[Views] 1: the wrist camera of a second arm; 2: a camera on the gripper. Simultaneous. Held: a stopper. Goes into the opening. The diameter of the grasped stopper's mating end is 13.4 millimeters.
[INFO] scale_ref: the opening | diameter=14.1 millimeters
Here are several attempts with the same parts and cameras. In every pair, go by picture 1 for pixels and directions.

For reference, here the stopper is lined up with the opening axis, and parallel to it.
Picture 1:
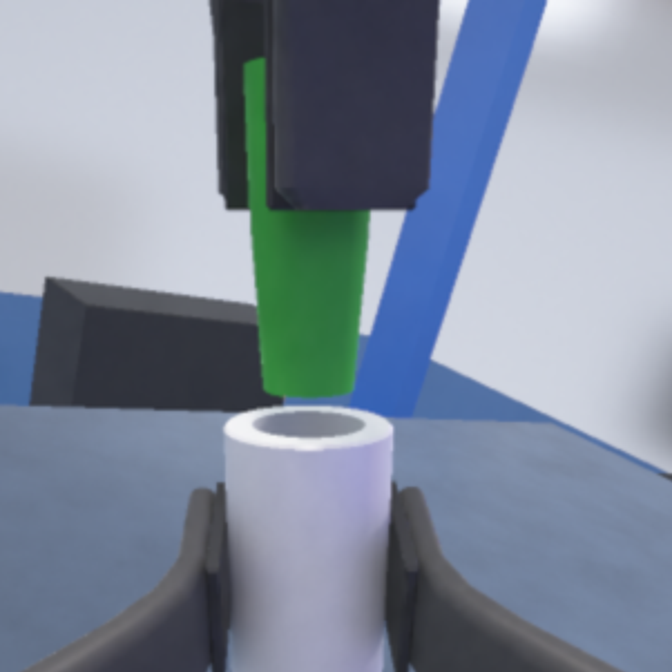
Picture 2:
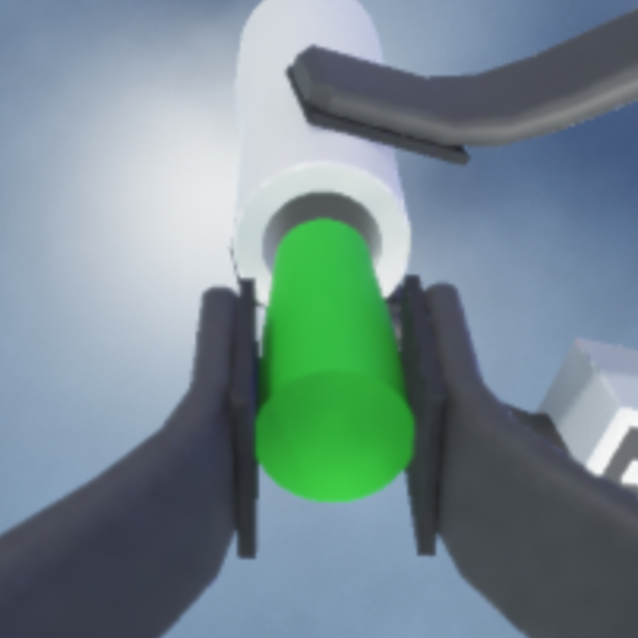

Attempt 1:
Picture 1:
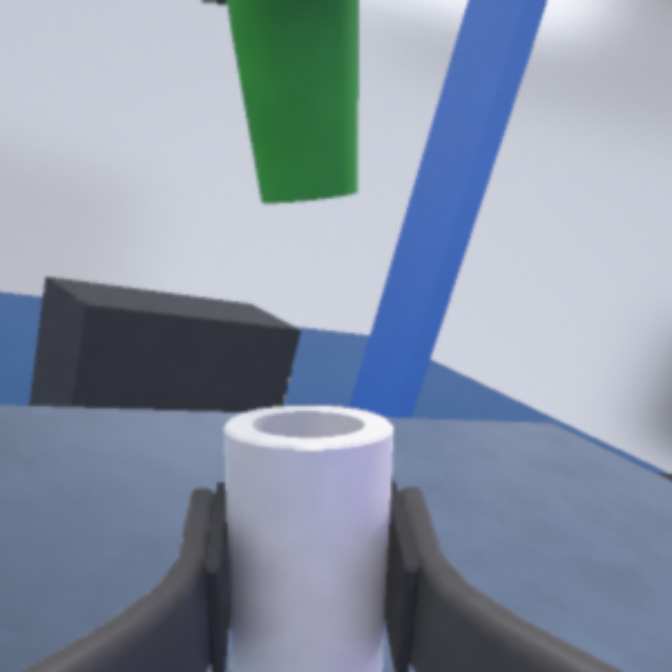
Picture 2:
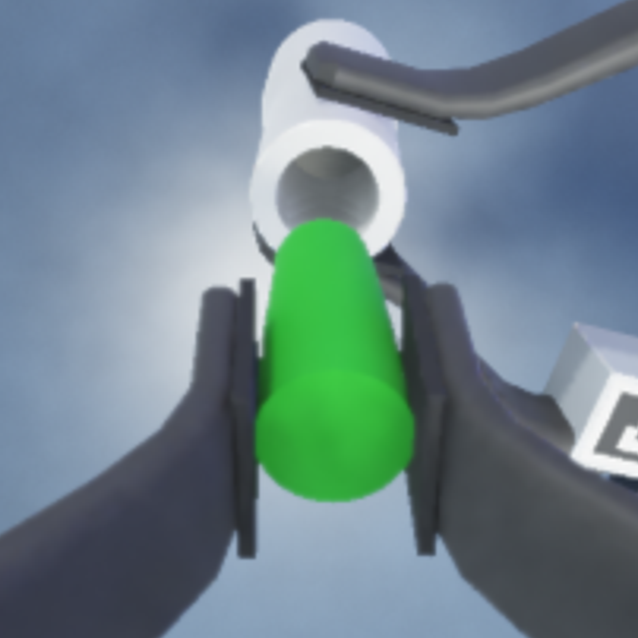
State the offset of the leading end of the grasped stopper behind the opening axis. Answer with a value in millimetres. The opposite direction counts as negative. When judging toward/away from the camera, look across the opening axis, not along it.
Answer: 0.2
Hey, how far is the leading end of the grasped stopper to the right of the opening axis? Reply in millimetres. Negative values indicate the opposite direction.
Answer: -0.1
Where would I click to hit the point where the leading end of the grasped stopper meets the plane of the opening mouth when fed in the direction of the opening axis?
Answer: [307, 423]

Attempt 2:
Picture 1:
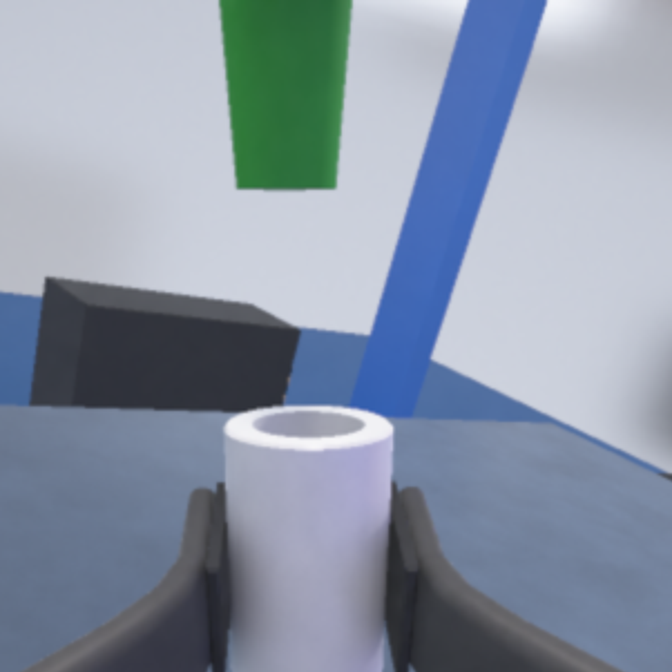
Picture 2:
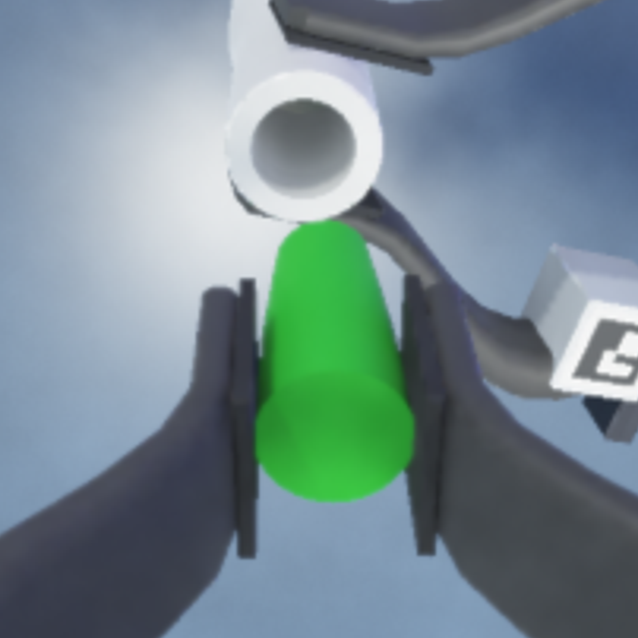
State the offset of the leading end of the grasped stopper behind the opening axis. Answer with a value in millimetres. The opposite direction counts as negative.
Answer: -2.7
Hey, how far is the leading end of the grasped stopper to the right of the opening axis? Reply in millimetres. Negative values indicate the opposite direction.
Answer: -2.6
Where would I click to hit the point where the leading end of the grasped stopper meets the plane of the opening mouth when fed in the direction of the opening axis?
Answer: [286, 429]

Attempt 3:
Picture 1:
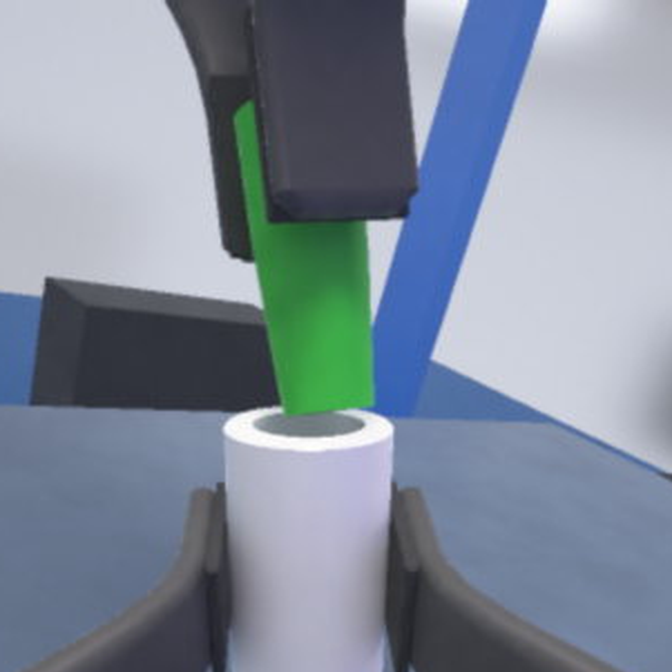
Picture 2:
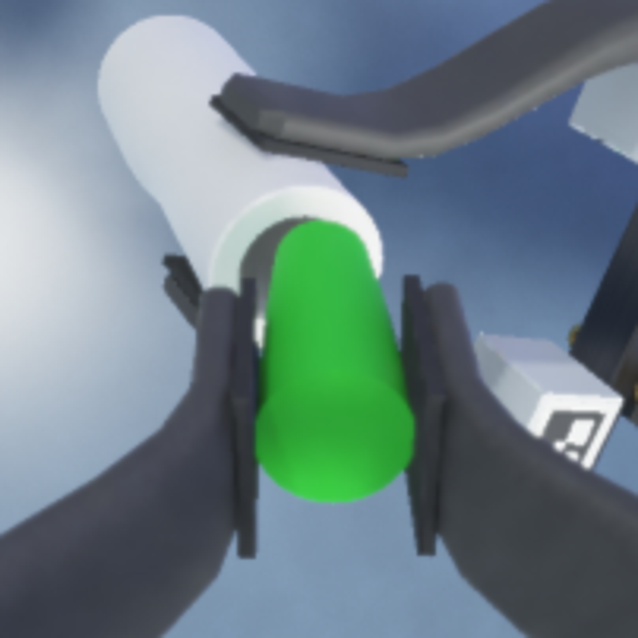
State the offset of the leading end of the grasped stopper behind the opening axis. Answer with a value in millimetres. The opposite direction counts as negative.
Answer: -1.6
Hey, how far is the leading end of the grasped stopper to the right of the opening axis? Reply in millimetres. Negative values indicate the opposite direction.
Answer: 2.5
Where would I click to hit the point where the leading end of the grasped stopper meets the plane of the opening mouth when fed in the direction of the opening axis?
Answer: [328, 427]

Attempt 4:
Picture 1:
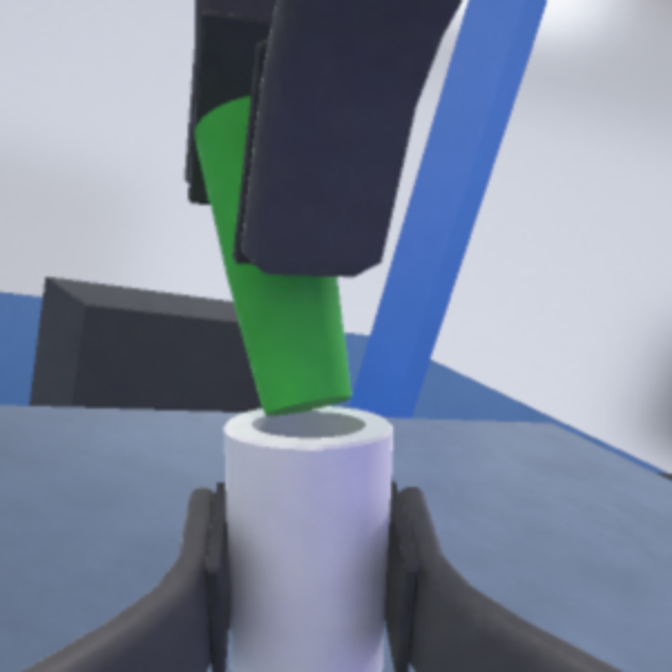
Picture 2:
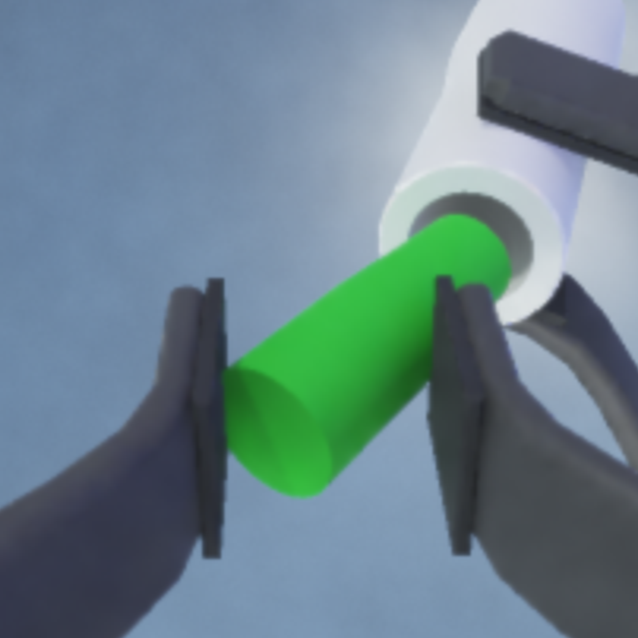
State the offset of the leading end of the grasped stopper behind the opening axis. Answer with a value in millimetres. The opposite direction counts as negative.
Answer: -0.1
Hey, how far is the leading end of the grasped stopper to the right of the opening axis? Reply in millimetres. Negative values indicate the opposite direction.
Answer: -0.1
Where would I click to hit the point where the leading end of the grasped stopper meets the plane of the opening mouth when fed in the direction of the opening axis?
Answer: [308, 424]

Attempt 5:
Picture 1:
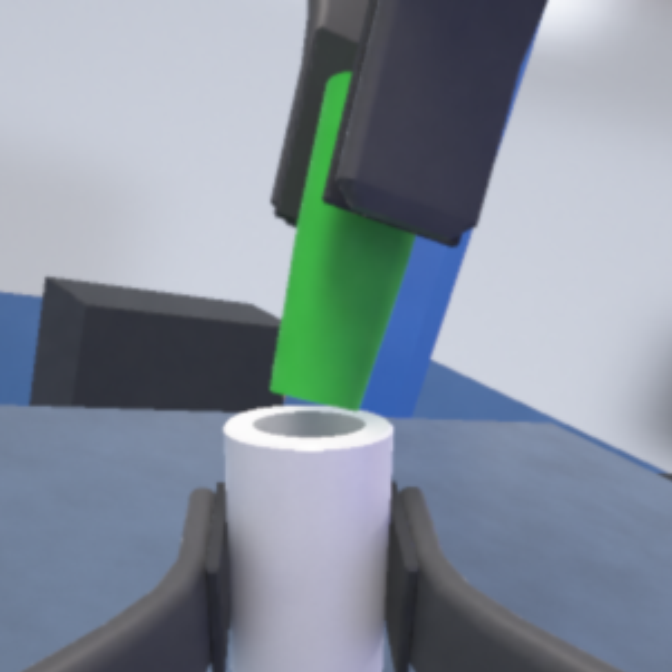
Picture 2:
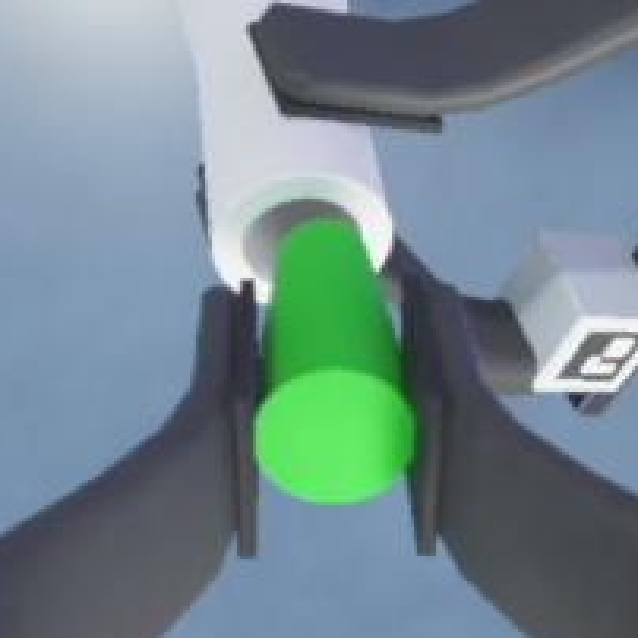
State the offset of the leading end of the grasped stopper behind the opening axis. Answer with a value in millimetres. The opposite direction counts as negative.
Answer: -1.9
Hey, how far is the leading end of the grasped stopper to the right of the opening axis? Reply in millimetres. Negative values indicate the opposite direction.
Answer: 0.7
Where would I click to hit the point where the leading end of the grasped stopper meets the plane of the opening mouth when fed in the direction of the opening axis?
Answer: [313, 427]
